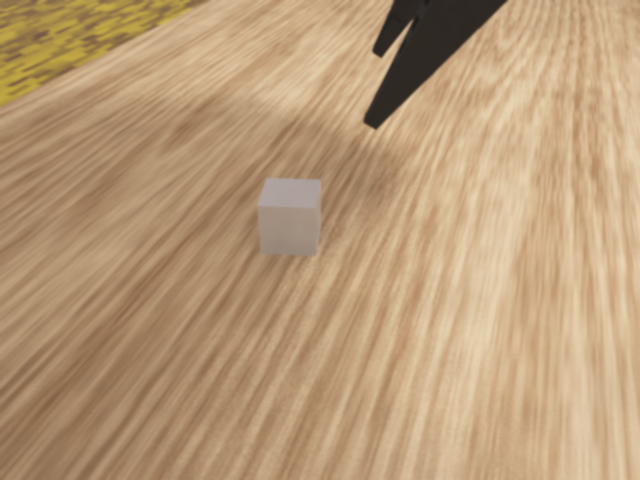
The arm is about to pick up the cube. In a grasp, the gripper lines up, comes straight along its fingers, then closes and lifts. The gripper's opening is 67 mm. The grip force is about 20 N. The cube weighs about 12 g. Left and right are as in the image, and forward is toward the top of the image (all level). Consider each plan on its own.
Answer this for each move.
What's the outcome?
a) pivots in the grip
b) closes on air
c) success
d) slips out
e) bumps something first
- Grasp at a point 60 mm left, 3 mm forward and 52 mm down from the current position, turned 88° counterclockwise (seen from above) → e
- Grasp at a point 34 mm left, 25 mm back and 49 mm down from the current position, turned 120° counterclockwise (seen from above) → d
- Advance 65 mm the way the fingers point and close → c
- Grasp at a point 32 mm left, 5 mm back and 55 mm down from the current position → c
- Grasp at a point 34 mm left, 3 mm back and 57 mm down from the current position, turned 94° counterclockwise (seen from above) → c
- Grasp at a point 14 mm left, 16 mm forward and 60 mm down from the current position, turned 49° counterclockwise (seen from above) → b
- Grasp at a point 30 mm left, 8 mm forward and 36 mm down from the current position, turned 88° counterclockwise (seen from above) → b
